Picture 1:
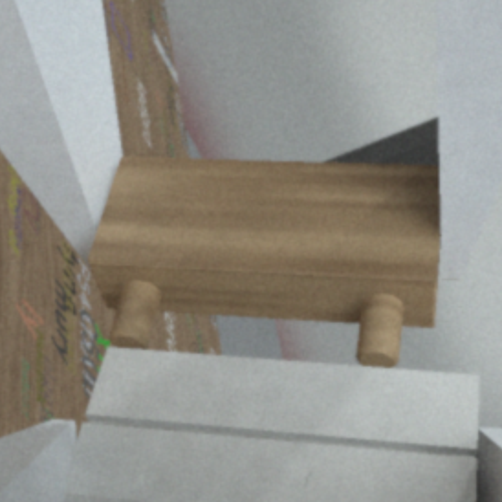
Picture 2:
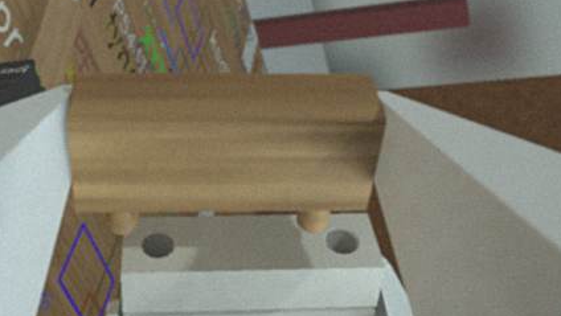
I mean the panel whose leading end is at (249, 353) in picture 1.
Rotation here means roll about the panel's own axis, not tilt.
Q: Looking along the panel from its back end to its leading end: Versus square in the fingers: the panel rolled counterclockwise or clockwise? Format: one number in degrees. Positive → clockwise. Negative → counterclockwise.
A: -3
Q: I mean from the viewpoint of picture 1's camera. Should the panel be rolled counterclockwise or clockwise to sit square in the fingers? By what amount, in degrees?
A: 3° counterclockwise
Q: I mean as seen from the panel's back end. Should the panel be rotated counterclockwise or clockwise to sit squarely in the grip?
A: clockwise
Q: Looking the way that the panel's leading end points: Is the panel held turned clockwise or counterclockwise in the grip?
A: counterclockwise
